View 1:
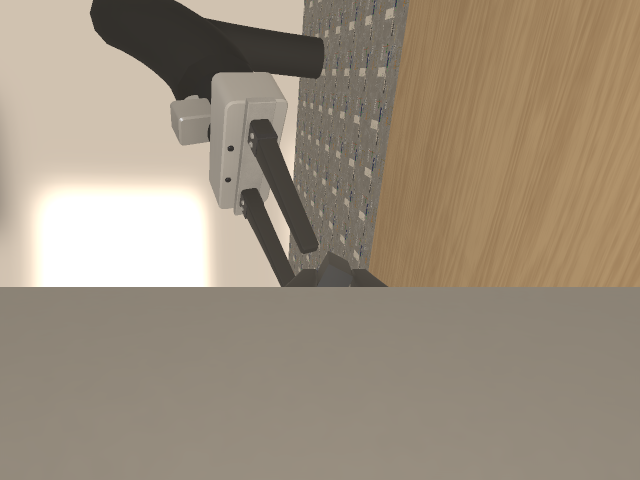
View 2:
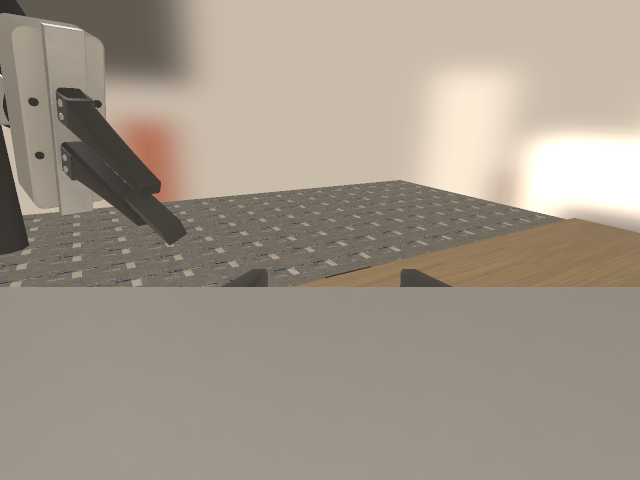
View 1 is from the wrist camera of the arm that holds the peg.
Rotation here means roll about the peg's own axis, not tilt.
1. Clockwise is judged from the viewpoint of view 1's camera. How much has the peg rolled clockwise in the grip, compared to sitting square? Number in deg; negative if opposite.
27.6
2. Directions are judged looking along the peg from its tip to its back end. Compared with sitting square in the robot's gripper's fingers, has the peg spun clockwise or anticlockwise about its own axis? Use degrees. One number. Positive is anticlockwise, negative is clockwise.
27.6
